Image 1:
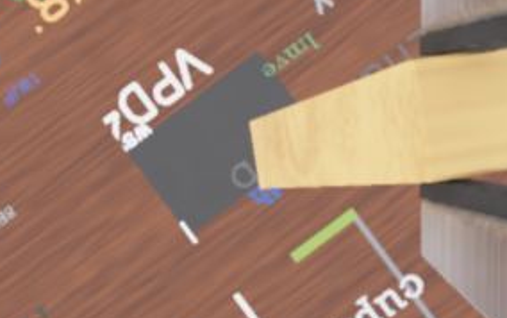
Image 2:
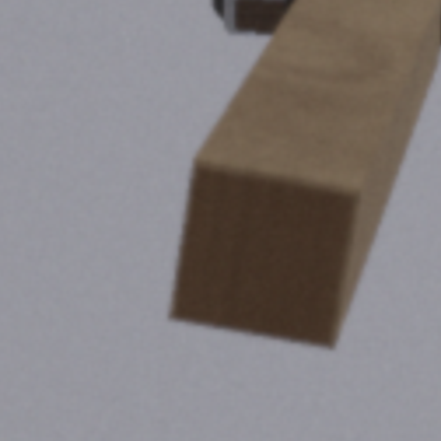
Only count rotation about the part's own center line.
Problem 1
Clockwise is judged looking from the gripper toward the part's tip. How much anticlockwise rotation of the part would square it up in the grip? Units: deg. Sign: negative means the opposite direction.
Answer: -8
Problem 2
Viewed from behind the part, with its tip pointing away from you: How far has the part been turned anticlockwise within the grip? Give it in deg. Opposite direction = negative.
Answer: 8
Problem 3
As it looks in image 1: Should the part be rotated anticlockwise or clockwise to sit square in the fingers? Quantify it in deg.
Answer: clockwise, 8°
